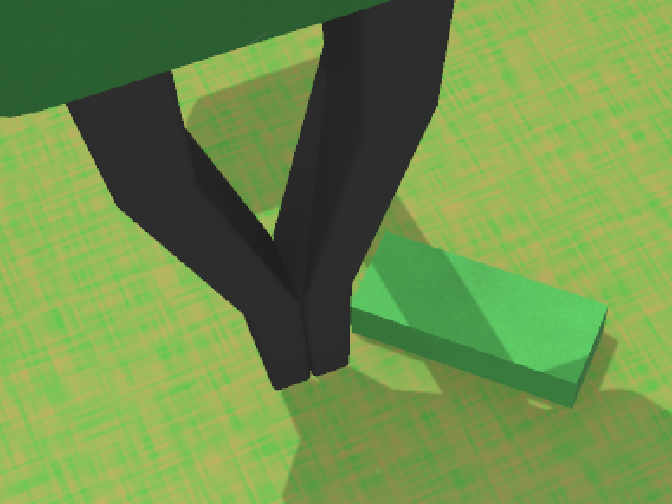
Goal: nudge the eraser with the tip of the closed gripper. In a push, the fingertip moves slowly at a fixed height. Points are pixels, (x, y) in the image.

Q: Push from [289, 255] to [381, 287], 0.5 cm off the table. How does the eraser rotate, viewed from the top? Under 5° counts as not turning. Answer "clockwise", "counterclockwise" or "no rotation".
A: no rotation
